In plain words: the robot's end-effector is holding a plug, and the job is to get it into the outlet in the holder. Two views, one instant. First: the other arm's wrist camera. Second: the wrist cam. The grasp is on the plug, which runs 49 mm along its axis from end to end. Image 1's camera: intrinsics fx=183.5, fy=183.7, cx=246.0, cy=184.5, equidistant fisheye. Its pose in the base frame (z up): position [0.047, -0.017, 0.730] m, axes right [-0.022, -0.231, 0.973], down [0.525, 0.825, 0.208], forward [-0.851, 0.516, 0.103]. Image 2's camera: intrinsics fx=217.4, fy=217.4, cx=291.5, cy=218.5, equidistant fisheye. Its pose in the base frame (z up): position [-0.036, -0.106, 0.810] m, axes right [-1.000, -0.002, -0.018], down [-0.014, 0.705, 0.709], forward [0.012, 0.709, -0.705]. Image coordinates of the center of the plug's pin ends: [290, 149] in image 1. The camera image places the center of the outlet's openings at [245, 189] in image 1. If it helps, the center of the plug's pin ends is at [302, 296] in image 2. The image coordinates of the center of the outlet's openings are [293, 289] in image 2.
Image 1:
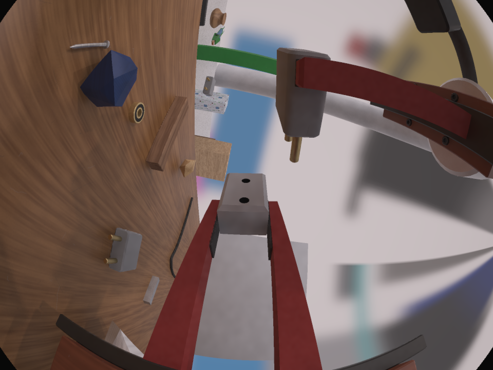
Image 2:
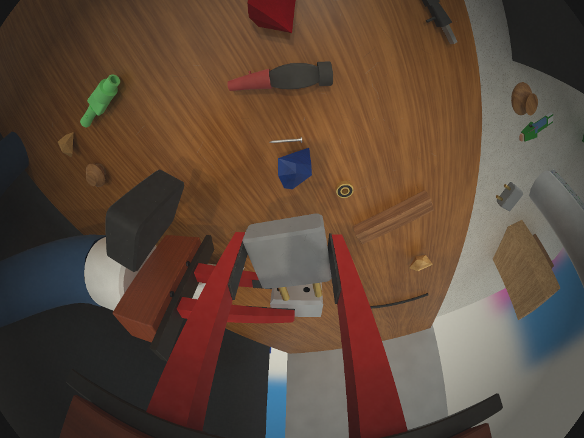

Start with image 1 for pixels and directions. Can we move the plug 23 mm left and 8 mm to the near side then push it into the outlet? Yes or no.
No. Swing the plug's tail end 13° to the far side, pivoting on its tip. Then make that move, and slide it straight in.

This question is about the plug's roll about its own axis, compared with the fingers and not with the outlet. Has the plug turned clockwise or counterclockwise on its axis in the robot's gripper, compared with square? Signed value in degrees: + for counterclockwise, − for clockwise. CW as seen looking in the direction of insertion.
0
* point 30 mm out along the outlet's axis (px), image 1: [245, 135]
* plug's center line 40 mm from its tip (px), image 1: [298, 70]
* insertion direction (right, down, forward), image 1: [0.00, 0.85, 0.53]
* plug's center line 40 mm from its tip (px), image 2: [286, 242]
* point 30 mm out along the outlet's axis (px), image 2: [293, 259]
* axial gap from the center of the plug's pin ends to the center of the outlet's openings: 21 mm
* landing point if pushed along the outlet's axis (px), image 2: [301, 316]
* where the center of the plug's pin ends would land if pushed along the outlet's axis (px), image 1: [286, 185]

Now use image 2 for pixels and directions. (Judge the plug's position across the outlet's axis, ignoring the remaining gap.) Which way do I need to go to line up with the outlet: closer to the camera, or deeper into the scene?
Deeper into the scene.
